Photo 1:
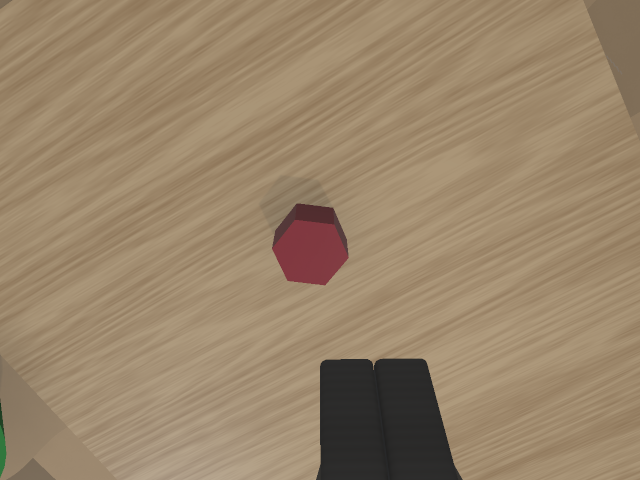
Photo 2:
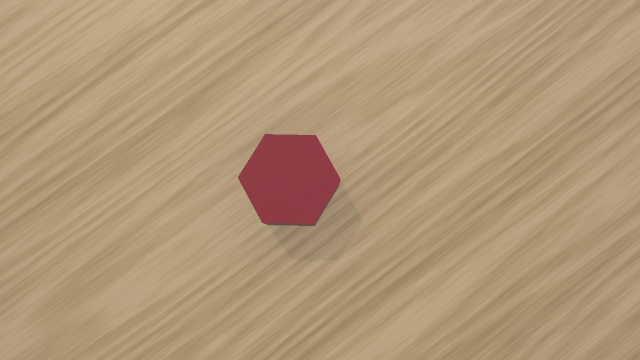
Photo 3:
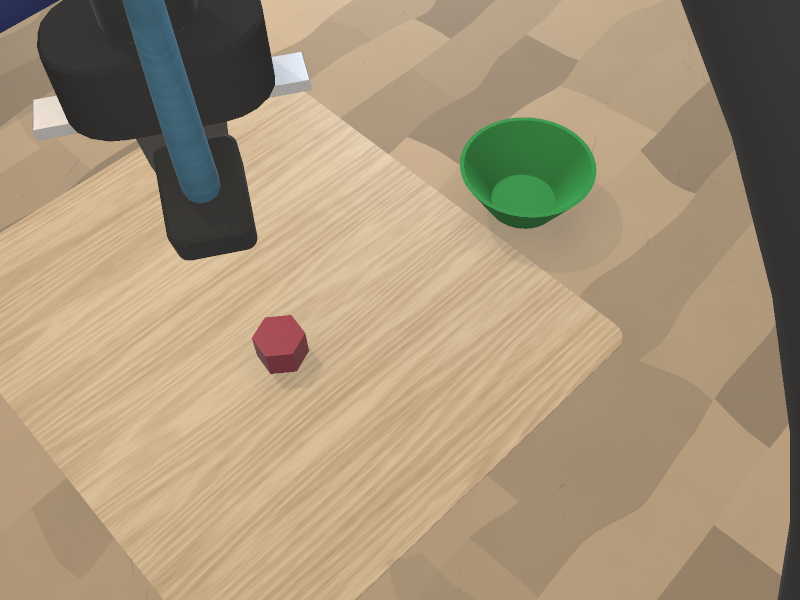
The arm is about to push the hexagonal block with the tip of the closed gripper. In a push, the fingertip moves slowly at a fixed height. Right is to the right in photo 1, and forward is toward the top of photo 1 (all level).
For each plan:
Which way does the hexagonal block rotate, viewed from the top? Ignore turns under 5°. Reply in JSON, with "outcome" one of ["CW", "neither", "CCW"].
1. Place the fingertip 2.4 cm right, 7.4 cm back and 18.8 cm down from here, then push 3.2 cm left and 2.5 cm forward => {"outcome": "neither"}
